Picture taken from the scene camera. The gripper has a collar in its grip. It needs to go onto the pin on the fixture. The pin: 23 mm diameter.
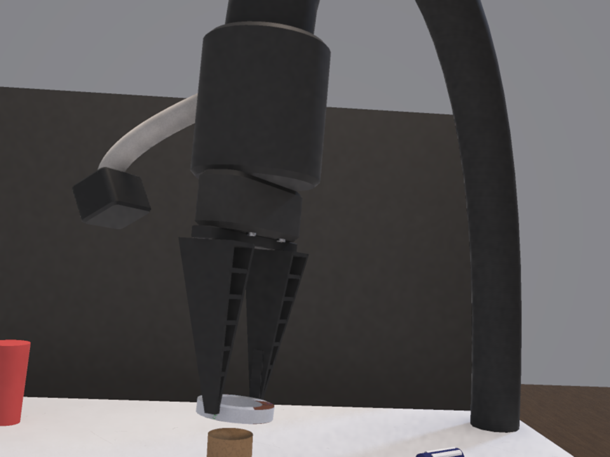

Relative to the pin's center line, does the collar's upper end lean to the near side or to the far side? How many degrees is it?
3° to the far side

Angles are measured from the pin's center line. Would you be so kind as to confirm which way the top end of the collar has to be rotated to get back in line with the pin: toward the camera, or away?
Toward

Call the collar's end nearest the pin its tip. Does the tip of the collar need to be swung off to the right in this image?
Yes.

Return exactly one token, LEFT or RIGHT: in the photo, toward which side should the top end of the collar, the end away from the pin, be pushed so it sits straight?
LEFT

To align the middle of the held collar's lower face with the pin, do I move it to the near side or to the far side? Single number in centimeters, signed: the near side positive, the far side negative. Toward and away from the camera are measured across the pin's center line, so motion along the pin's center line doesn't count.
0.94

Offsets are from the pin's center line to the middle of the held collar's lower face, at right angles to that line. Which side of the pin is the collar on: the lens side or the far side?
the far side

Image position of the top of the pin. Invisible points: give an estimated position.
[230, 433]

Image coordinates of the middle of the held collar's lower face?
[234, 415]

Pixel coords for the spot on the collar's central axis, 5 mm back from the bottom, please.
[235, 405]

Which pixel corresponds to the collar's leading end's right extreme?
[272, 419]

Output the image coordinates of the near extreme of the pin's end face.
[230, 440]

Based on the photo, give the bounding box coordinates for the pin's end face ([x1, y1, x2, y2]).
[207, 427, 253, 440]

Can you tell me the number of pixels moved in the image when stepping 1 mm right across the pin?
2.0

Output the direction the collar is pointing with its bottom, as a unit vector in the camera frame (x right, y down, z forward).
[-0.12, 0.99, -0.08]

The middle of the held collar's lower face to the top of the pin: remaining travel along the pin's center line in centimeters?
0.70 cm

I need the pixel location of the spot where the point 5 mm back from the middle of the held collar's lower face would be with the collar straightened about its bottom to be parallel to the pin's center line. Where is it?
[234, 405]

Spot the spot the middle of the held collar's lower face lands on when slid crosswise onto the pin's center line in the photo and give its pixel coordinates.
[231, 419]

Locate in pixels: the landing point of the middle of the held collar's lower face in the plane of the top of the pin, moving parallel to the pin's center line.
[233, 428]
